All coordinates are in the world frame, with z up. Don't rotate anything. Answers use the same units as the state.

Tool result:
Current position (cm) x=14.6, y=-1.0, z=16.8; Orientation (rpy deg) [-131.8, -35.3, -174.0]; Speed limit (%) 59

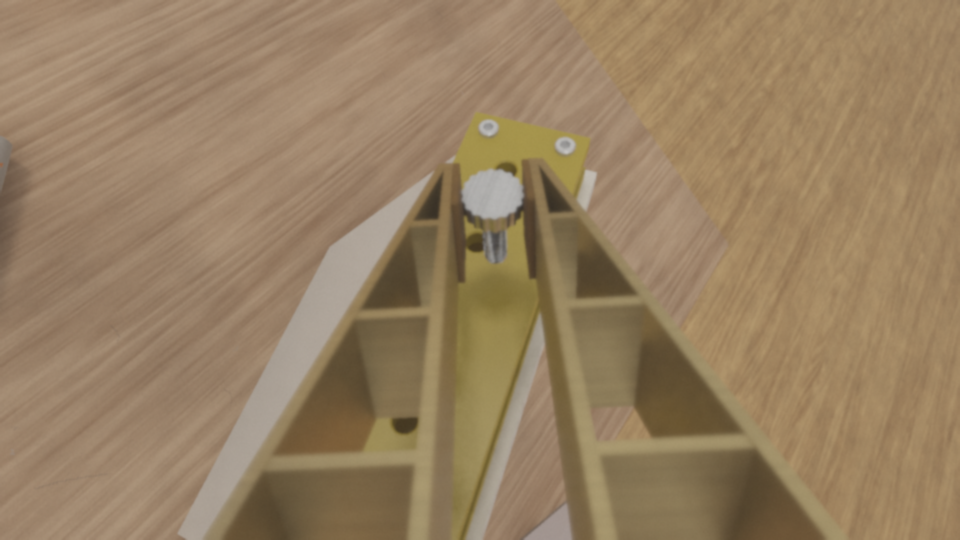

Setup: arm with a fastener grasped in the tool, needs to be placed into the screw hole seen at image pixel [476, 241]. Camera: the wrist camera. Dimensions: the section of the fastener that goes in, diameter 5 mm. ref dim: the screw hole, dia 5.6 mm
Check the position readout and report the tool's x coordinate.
14.6

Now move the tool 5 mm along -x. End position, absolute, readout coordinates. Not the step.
x=14.1, y=-1.0, z=16.8
